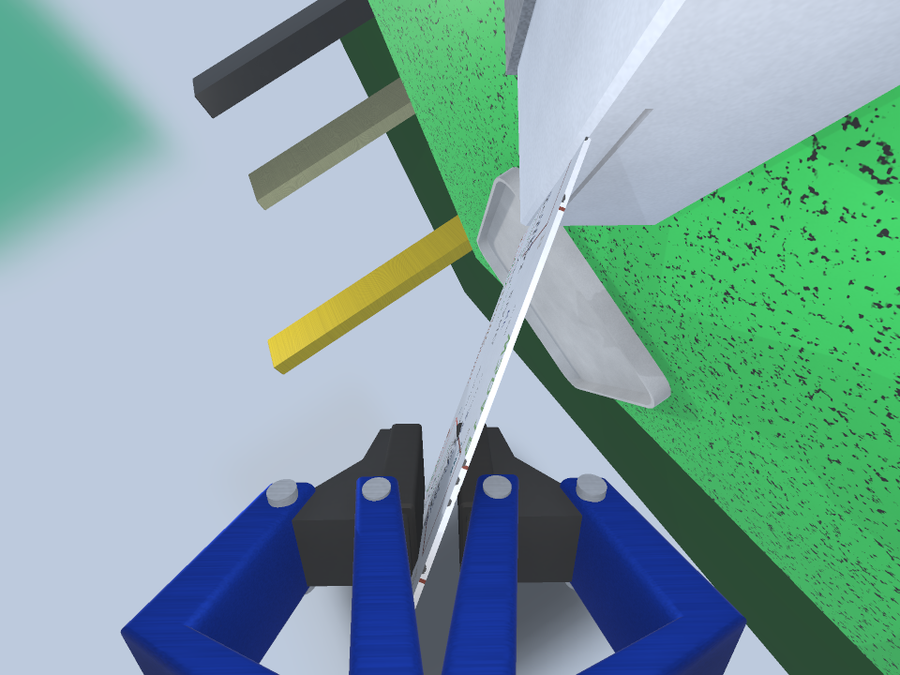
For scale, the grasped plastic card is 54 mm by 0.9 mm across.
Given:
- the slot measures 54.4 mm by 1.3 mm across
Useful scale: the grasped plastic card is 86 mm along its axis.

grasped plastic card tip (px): (546, 203)
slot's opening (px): (584, 182)
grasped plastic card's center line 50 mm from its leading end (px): (463, 422)
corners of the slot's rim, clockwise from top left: (641, 112), (649, 112), (554, 220), (549, 220)
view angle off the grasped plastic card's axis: 66°
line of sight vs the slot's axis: 69°
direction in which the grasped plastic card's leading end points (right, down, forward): [0.36, -0.93, 0.04]
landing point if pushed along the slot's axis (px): (545, 183)
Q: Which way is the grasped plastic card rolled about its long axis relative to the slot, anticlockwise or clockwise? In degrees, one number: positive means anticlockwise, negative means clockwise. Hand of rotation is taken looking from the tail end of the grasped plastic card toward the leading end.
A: +1
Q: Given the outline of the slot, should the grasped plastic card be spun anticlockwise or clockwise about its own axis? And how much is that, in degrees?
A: clockwise, 1°
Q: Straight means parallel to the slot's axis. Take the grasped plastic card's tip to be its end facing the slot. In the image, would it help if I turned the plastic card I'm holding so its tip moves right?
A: No
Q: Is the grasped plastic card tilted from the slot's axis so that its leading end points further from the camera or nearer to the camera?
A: further
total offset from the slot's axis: 8.4 mm
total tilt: 22°
